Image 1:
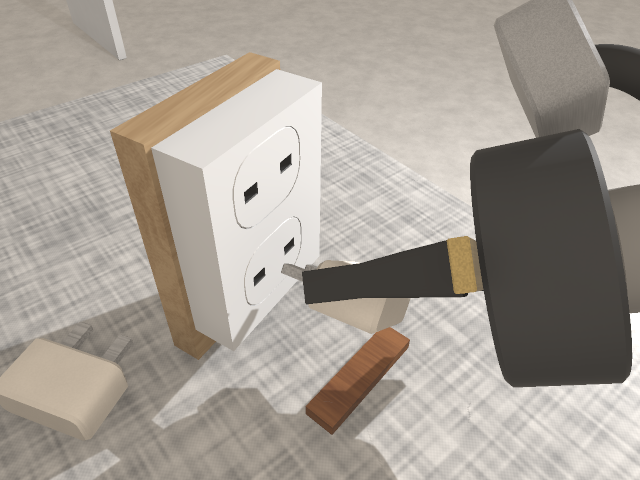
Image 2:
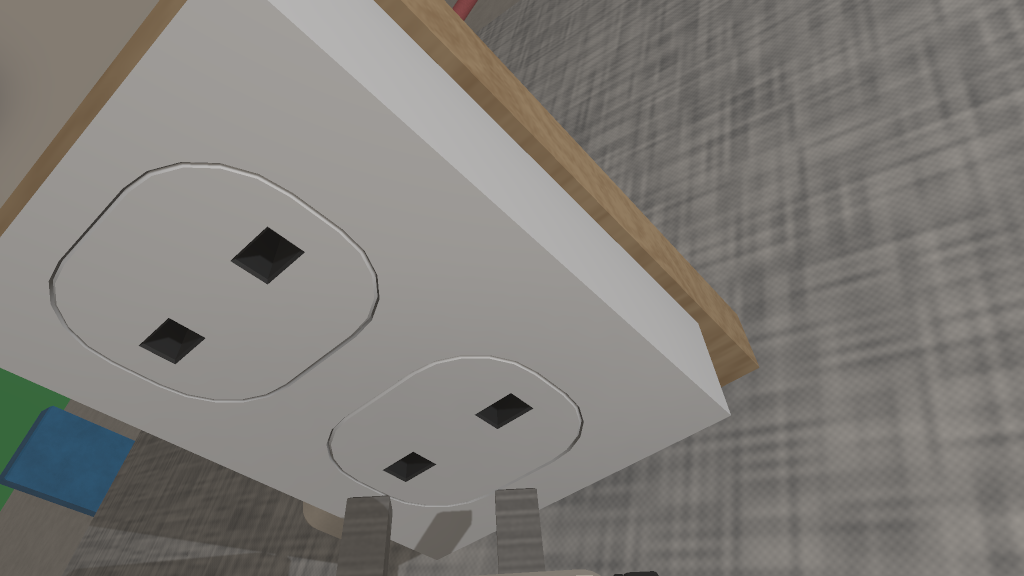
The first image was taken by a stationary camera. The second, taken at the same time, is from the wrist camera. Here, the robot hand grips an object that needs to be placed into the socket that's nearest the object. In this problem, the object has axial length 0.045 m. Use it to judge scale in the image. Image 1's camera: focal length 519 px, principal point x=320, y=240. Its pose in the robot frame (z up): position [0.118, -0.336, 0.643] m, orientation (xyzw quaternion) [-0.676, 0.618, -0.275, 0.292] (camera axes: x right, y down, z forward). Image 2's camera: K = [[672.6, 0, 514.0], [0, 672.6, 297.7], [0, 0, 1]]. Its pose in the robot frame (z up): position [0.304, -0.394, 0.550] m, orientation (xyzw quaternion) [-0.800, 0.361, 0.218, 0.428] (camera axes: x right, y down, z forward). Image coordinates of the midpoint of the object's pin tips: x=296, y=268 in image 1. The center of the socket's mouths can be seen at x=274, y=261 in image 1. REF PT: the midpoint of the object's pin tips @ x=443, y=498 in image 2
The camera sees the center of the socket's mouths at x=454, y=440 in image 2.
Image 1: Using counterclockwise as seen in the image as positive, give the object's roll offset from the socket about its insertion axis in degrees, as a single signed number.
-42

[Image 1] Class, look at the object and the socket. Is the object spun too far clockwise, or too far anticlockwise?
clockwise

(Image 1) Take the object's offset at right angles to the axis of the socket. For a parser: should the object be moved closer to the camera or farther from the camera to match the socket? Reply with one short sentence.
It should be moved farther from the camera.

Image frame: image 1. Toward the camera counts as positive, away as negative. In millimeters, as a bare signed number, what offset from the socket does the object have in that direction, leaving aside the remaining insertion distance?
2

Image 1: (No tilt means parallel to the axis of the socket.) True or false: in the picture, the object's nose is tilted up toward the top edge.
False

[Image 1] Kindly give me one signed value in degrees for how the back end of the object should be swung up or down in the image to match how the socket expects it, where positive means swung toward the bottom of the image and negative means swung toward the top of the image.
+3°

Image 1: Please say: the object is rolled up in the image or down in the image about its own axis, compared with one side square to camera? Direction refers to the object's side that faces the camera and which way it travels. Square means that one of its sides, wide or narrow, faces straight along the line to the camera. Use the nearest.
down

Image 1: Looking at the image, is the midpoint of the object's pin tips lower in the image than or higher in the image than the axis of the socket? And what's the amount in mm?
1 mm higher

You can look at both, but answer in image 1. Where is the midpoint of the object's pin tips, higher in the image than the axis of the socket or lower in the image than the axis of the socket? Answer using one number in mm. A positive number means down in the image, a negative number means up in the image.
-1
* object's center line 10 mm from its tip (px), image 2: x=442, y=559
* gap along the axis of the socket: 12 mm
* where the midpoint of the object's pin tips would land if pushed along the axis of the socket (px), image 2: x=445, y=435
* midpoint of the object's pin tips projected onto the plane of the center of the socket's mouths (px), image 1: x=274, y=257

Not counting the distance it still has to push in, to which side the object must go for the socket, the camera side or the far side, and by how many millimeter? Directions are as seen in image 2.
To the far side, 1 mm.

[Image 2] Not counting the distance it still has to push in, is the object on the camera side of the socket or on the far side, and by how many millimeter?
On the camera side, 1 mm.

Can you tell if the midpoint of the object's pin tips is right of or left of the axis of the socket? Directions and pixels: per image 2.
left
